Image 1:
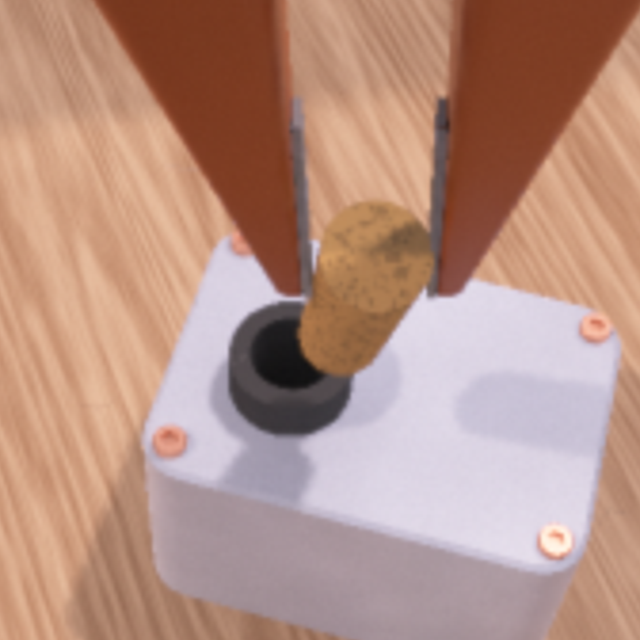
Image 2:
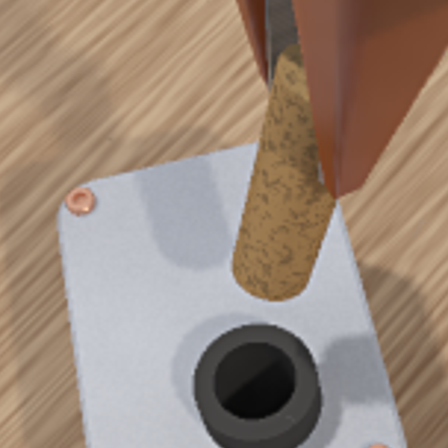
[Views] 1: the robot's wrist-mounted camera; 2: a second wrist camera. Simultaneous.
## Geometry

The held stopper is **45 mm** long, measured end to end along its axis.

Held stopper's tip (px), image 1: (341, 334)
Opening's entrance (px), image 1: (292, 353)
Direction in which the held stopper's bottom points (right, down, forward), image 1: [-0.12, 0.28, 0.95]
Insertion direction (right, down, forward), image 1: [-0.08, 0.59, 0.80]
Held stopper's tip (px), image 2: (270, 269)
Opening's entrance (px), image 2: (254, 380)
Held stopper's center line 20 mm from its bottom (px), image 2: (294, 188)
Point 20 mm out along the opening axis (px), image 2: (239, 330)
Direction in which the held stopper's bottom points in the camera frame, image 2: [-0.20, 0.71, 0.67]
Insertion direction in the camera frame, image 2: [0.09, 0.58, 0.81]
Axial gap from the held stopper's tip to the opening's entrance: 20 mm
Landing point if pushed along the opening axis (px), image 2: (283, 323)
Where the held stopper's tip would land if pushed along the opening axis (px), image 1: (334, 401)
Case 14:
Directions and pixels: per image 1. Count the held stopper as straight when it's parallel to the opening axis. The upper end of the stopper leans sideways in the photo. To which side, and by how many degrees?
Right, 4°
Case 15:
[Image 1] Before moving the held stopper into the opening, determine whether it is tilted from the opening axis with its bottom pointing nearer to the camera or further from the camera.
Further
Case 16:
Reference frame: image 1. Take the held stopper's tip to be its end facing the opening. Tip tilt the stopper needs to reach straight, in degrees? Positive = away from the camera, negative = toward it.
-20°
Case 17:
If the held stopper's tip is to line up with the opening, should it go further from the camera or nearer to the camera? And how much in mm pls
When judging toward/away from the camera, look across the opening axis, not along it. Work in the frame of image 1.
Further, 9 mm
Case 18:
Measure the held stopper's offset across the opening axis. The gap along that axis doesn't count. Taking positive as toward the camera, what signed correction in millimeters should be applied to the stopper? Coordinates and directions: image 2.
+9 mm
